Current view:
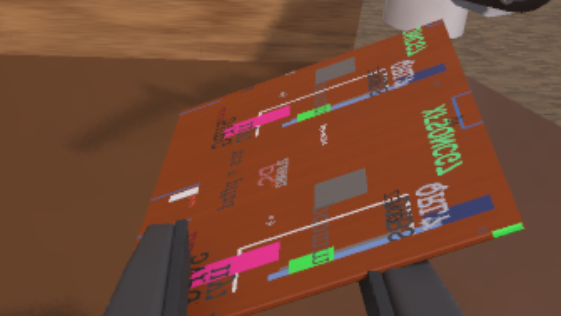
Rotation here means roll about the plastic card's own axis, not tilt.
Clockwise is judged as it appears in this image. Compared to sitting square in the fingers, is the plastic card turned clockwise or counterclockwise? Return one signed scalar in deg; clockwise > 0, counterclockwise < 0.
-18
